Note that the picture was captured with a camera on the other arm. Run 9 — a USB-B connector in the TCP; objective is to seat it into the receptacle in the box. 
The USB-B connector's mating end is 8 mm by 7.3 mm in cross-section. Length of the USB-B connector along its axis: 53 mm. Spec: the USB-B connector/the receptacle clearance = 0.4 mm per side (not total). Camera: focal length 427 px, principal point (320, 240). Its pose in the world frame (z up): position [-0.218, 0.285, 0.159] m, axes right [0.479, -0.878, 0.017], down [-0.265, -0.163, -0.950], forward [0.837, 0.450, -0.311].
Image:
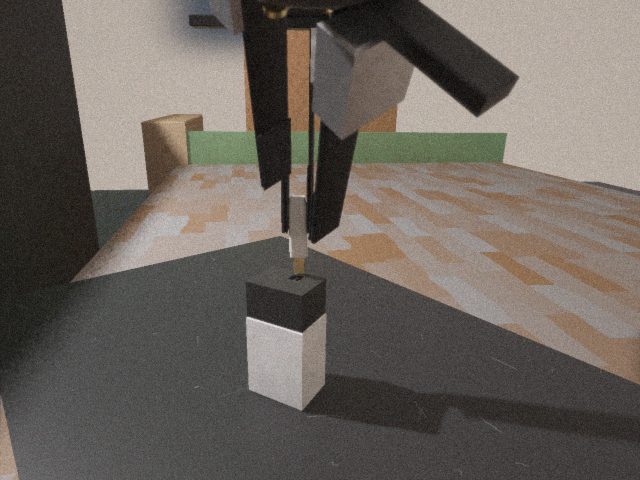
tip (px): (299, 271)
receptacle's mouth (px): (295, 278)
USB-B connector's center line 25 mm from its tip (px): (298, 237)
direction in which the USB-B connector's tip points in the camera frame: [0.01, 0.96, 0.28]
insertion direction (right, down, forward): [-0.02, 0.95, 0.31]
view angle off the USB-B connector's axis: 70 degrees
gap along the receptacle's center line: 2.3 mm
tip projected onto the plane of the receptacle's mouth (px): (299, 274)
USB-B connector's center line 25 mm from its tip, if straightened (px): (299, 237)
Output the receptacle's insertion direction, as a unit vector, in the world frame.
[0.00, 0.00, -1.00]
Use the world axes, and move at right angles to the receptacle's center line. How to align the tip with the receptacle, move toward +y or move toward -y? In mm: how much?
0.9 mm -y
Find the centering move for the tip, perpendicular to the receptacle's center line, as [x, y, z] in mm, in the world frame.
[-6.0, -0.9, 0.0]
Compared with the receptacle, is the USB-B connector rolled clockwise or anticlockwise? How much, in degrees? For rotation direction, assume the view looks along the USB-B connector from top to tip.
Can't tell exactly from this view: somewhere between 12 degrees anticlockwise and 53 degrees anticlockwise. I'd look again from closer, or from another side.
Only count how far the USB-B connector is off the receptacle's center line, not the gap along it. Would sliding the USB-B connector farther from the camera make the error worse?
Yes
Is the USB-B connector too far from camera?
Yes
